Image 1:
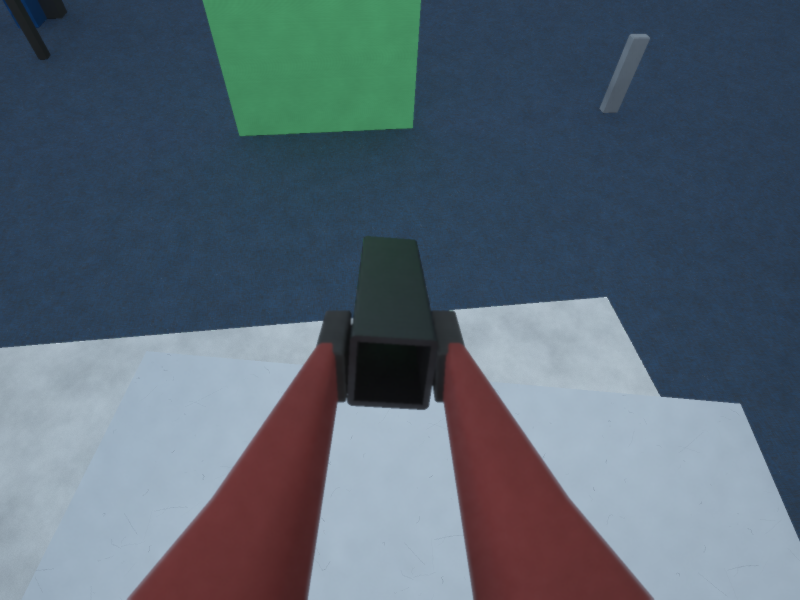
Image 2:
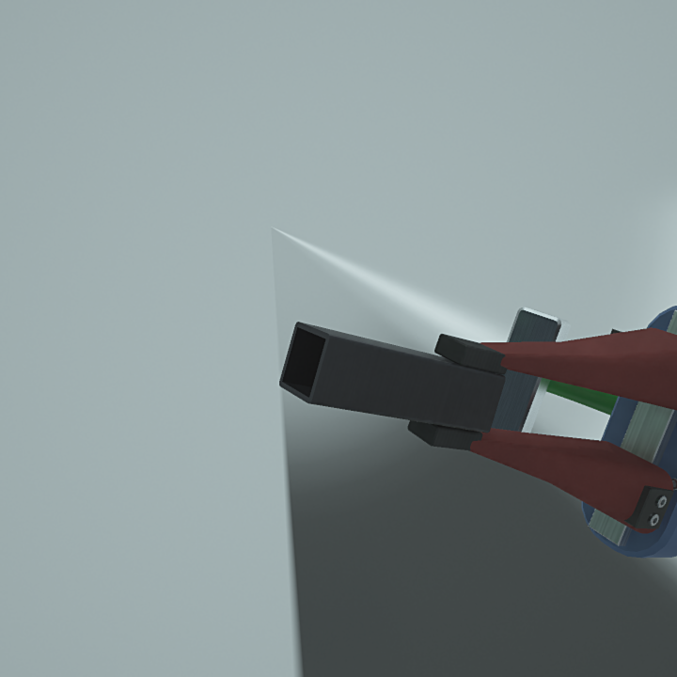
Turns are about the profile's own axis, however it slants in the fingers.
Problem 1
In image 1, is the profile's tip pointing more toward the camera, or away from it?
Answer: away
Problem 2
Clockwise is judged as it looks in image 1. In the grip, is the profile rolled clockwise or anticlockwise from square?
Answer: clockwise
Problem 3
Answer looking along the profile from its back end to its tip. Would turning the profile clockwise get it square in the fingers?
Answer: no
